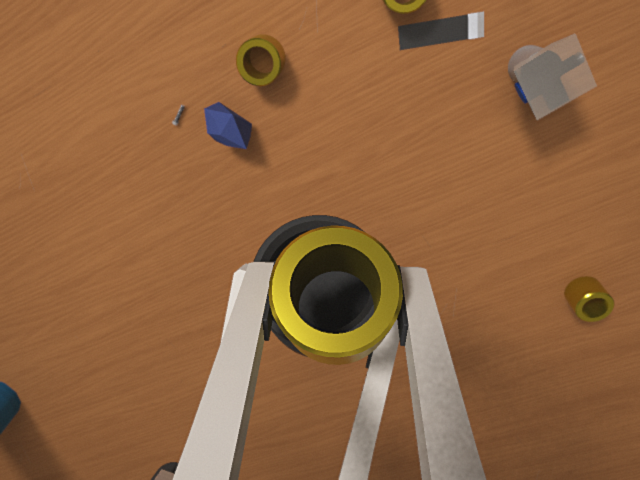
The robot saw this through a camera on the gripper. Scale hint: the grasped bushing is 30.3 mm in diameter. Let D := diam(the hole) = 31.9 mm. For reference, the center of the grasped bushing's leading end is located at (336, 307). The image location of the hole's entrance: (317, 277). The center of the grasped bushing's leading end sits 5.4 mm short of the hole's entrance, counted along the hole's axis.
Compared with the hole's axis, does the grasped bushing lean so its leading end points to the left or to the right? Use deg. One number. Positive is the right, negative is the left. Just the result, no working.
-0.5
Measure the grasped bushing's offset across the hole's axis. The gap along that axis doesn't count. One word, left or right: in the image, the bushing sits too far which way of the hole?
right
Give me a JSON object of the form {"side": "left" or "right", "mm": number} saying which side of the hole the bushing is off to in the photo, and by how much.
{"side": "right", "mm": 5.4}
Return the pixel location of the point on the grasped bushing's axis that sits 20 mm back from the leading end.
(335, 291)
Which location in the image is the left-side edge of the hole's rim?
(263, 277)
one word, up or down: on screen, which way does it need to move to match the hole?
up
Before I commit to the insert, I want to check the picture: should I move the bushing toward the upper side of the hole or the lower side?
Move it toward the upper side in the picture.
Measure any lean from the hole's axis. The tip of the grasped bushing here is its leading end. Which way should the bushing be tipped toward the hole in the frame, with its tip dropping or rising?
dropping
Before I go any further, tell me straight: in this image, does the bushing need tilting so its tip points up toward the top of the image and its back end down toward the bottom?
No
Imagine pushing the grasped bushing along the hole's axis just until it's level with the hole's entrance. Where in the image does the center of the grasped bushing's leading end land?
(336, 311)
